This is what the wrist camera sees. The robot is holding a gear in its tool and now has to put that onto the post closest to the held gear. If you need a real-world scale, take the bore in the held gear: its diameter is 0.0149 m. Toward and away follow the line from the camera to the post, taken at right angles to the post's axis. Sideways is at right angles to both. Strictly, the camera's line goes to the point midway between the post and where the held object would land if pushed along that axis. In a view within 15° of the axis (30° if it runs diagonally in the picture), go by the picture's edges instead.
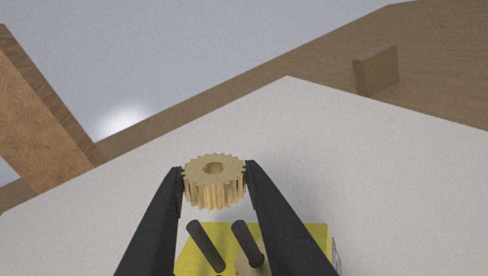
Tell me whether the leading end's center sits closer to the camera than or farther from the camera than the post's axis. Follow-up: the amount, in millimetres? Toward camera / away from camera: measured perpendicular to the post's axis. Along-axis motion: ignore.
7.2 mm closer
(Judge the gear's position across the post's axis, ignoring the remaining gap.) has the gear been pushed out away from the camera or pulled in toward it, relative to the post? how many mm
pulled in toward the camera, 7.2 mm
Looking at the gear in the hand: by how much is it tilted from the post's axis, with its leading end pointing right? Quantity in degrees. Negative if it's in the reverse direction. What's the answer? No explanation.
-19
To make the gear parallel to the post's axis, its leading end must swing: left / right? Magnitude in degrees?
19° right
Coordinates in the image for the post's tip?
(238, 225)
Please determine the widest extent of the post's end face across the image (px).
16
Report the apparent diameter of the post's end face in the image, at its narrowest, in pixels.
11
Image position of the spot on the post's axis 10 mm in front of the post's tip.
(233, 217)
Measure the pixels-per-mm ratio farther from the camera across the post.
0.9
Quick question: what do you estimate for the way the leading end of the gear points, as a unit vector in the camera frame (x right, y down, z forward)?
[0.03, 0.91, 0.41]
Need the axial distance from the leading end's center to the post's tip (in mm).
45.0
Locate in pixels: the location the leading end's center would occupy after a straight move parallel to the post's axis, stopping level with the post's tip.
(239, 233)
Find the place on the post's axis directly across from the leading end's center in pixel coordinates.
(215, 183)
